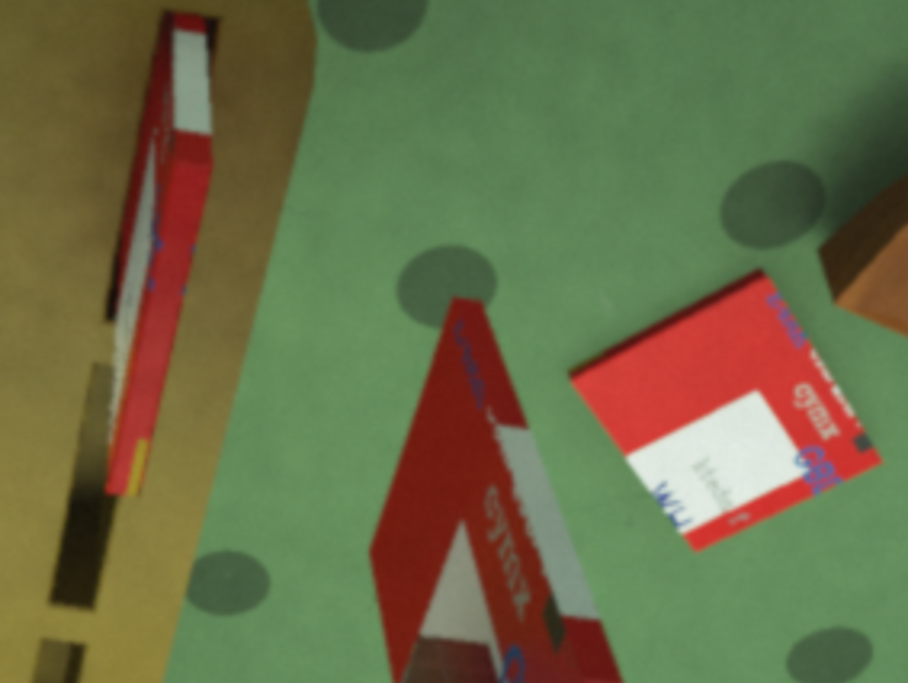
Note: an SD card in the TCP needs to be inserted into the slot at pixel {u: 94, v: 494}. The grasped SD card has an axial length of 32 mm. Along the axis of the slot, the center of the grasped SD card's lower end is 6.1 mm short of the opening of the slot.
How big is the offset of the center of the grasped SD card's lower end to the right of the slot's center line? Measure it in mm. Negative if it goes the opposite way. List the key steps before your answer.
Leading end at (421, 430), slot at (94, 494)
Gap along the axis ≈ 6.1 mm
Pushed straight in, it lands at (408, 378)
Its miss has a component of 322.1 px to the right
Scale that way ≈ 12.61 px/mm
Offset = 322.1 / 12.61 = 25.5 mm
Answer: 25.5
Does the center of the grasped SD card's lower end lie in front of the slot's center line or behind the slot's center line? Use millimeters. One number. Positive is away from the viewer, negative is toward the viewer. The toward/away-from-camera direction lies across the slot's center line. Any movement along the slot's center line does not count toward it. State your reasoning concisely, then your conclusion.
Leading end at (421, 430), slot at (94, 494)
Gap along the axis ≈ 6.1 mm
Pushed straight in, it lands at (408, 378)
Its miss has a component of 94.2 px toward the viewer
Scale that way ≈ 9.89 px/mm
Offset = 94.2 / 9.89 = 9.5 mm
Answer: -9.5
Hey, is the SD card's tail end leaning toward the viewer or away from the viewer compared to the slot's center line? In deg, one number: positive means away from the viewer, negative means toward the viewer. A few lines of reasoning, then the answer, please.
If it were straight, the SD card would be seen about 41° from end-on
It's seen about 41° from end-on
Its tail end leans 41 - 41 = 0°
Answer: 0
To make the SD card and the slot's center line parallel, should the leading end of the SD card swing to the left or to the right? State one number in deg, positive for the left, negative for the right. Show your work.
Leading end at (421, 430)
10 mm back along its center line: (447, 531)
If it were straight, that would be at (447, 531)
The difference has a component of 0.2 px to the right
At about 15.14 px/mm, that's 0.2 / 15.14 = 0.0 mm
Its tail end leans asin(0.0 / 10) = 0° that way
Answer: 0
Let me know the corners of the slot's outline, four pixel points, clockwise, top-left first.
(95, 365), (144, 372), (93, 611), (48, 605)
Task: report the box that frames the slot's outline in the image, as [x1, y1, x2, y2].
[48, 365, 144, 611]
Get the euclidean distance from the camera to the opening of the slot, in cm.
11.2 cm
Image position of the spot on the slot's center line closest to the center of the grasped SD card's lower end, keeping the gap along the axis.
(90, 550)
